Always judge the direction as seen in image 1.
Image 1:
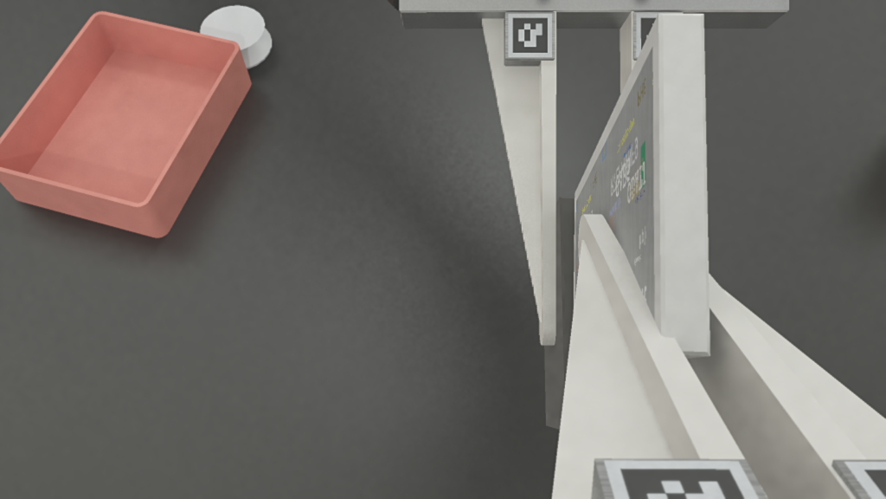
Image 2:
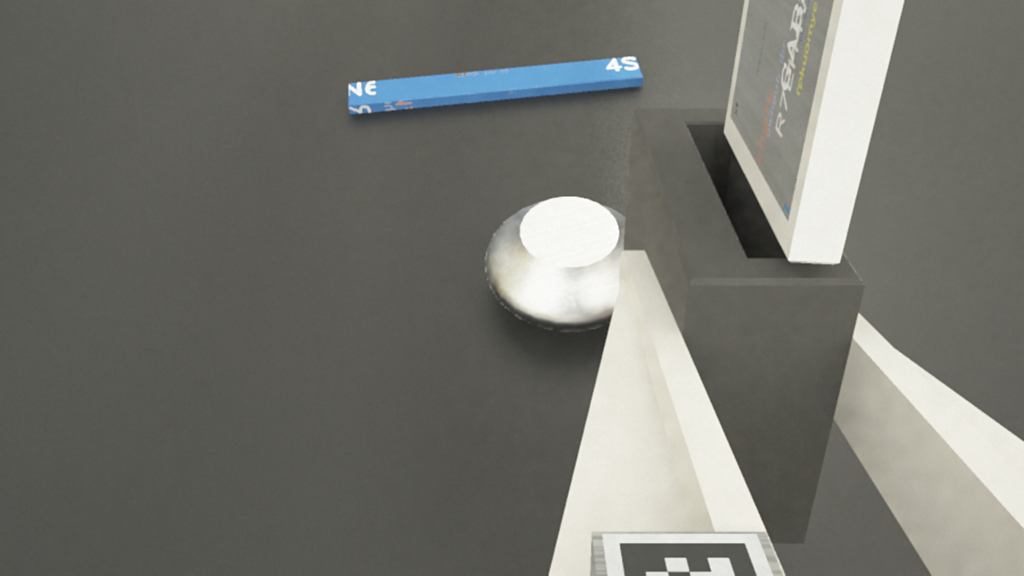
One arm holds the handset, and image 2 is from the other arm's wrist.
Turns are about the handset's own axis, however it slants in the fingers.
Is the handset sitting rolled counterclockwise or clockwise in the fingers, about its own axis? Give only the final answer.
clockwise
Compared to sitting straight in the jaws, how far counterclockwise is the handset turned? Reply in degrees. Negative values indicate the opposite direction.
-2
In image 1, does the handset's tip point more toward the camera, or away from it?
away
